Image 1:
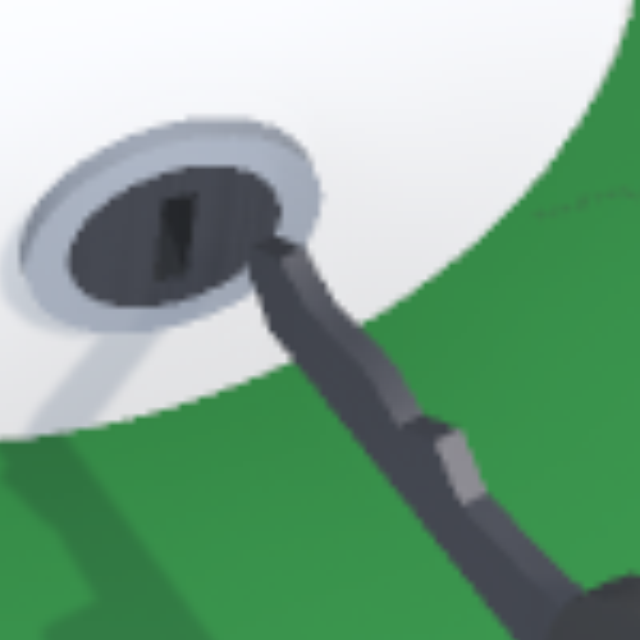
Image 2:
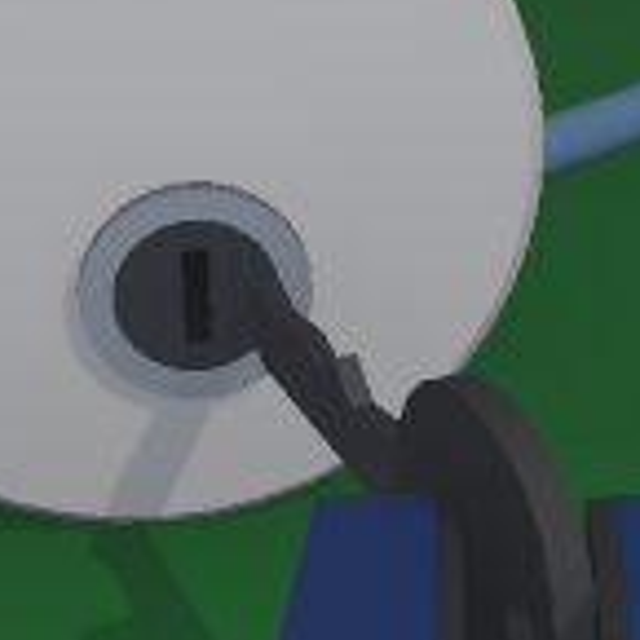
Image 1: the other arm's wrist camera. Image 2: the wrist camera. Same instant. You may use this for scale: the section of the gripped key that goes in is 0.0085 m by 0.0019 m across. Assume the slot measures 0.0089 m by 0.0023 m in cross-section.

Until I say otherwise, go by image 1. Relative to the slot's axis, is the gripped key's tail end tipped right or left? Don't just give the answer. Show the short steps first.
Tip at [262, 253]
30 mm back along its center line: [534, 592]
If it were straight, that would be at [412, 636]
The difference has a component of 131.0 px right
At about 16.69 px/mm, that's 131.0 / 16.69 = 7.8 mm
Its tail end leans asin(7.8 / 30) = 15° that way, so its tip points left
So: Right

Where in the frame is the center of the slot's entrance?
[174, 238]

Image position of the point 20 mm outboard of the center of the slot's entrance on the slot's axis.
[266, 484]

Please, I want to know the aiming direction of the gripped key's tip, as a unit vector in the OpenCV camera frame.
[-0.50, -0.71, 0.50]

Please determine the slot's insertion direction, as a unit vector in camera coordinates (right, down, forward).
[-0.24, -0.79, 0.56]

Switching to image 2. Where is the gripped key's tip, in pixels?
[257, 302]

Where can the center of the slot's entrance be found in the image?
[196, 296]

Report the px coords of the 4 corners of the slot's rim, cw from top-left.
[180, 250], [208, 248], [212, 341], [185, 343]

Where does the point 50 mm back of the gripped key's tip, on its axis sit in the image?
[515, 596]

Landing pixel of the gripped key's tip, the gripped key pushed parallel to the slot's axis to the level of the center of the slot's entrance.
[255, 288]

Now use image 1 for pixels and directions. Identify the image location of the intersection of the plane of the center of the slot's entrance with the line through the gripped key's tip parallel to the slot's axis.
[248, 219]

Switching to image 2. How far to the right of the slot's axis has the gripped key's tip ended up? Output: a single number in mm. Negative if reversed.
5.1
